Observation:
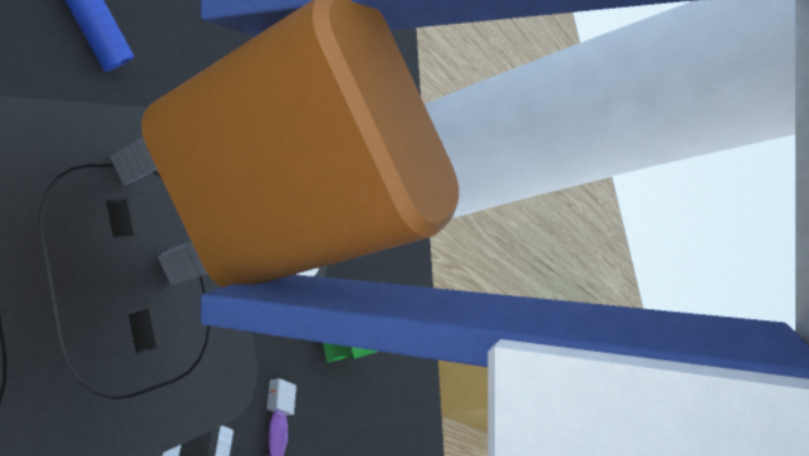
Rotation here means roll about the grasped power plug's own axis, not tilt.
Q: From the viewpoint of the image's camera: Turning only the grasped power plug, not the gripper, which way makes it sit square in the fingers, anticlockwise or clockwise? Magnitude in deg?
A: 18° clockwise
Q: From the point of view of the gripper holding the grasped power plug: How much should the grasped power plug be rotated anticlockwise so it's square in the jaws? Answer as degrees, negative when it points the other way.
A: -18
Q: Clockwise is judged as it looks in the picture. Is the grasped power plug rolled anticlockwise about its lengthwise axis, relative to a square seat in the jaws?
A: yes
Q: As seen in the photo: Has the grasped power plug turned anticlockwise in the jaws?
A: yes
